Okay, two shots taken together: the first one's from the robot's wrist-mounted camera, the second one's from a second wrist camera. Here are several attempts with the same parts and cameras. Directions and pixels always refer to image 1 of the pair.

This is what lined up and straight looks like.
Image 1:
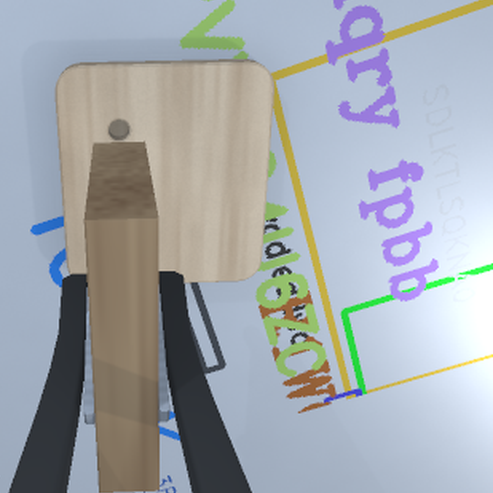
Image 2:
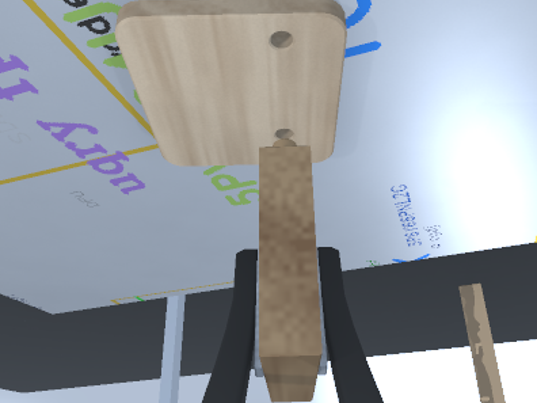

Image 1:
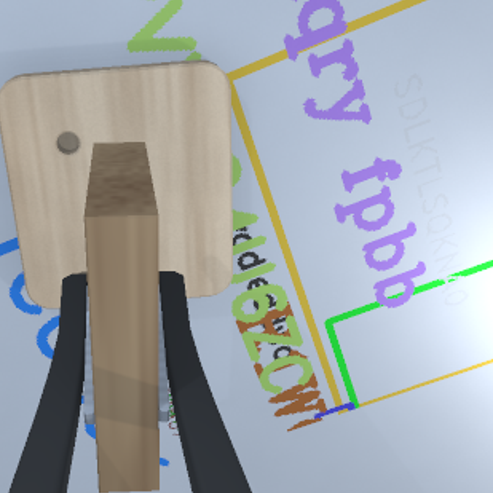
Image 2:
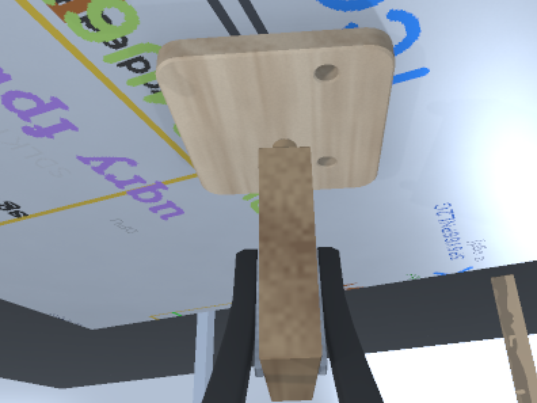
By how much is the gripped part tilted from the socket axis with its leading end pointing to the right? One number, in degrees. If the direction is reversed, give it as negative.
0
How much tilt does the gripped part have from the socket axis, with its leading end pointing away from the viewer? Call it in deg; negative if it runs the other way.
0
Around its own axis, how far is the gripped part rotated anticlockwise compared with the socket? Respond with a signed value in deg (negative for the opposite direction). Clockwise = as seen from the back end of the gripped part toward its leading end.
-3
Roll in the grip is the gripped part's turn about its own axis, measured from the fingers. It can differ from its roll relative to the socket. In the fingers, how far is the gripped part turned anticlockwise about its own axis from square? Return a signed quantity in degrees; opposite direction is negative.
0
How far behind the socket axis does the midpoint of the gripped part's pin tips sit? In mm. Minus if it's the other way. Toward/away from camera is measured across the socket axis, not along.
-1
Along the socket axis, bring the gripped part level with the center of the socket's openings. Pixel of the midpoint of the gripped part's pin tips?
(121, 215)
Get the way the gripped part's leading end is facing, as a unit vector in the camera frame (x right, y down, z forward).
[-0.03, -0.39, 0.92]
